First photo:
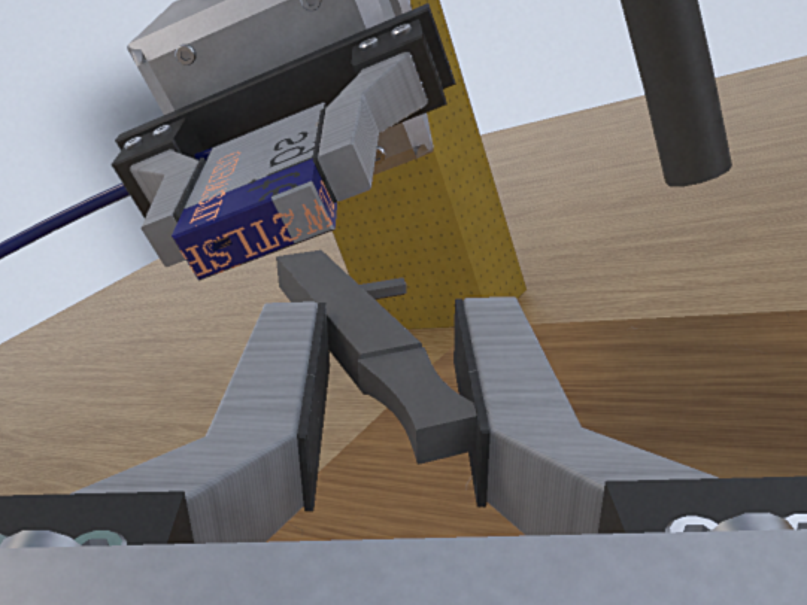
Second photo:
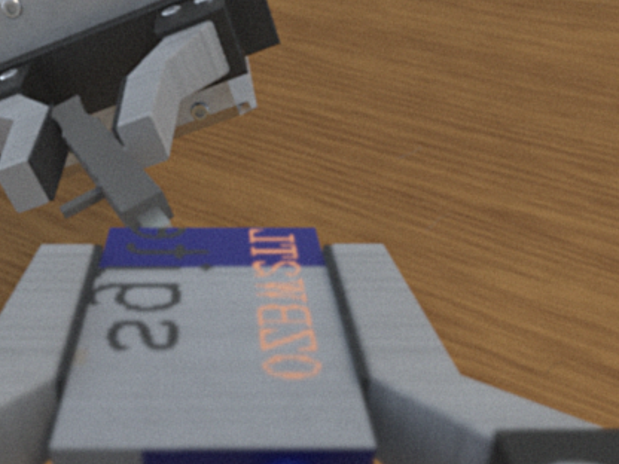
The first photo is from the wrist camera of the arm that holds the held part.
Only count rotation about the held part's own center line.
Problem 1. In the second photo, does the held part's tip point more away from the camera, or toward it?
Toward
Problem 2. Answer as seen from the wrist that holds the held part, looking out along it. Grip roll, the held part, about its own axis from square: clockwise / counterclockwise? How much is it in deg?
1° counterclockwise
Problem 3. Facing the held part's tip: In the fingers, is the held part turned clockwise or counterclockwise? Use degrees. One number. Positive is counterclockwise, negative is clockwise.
-1
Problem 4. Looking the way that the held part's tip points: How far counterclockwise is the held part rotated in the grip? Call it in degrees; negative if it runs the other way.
1
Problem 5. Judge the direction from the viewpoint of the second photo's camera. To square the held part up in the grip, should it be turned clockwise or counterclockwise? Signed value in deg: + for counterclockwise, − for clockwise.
1
